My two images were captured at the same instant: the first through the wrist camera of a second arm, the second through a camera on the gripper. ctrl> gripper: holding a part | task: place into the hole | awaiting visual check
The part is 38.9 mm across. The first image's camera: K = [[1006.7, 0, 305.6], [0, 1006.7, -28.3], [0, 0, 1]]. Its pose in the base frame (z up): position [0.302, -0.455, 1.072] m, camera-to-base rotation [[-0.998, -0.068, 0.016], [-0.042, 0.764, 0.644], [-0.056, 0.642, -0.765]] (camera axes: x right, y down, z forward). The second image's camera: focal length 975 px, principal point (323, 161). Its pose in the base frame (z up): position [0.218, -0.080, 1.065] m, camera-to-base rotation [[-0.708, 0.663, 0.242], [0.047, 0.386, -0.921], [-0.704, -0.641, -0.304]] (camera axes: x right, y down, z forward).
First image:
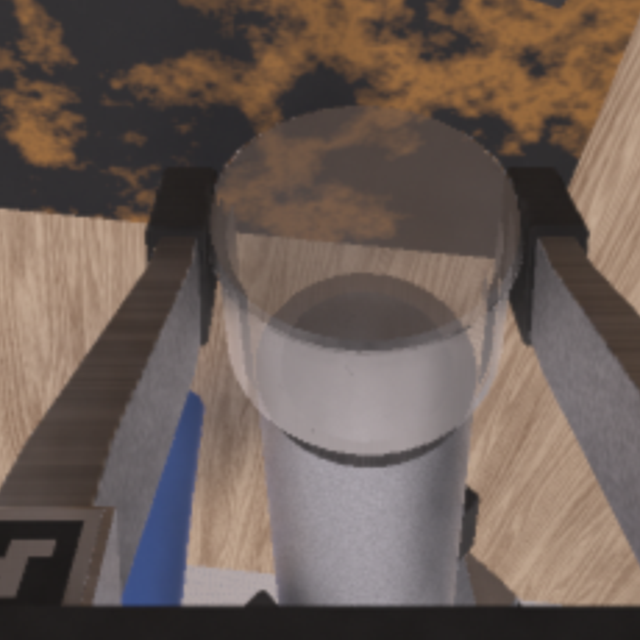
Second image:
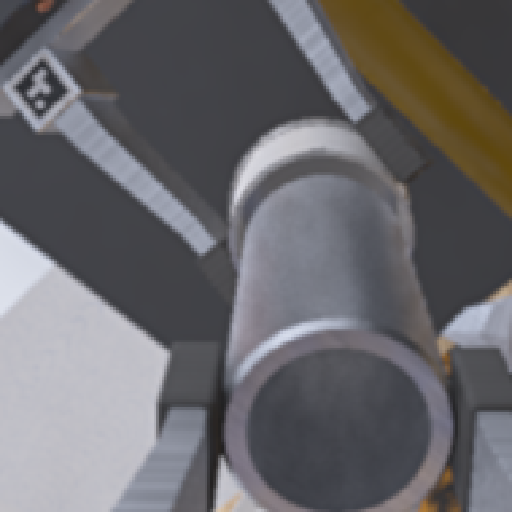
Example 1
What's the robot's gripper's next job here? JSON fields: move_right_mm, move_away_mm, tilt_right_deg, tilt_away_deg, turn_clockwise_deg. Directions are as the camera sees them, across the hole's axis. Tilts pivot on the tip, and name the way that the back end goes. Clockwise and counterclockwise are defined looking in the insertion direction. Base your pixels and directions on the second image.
{"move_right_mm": -0.3, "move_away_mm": 0.2, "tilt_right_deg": 0, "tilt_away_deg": 0, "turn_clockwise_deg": 0}
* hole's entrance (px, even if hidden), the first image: (363, 324)
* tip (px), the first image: (365, 361)
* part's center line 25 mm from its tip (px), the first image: (365, 442)
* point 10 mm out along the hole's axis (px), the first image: (363, 360)
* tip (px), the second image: (324, 252)
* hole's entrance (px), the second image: (321, 238)
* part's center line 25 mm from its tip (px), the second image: (327, 293)
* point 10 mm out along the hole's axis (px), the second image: (322, 252)
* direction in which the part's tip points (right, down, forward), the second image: [-0.03, -0.26, 0.96]
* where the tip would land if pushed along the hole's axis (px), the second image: (322, 237)
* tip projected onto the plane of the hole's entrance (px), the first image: (365, 324)
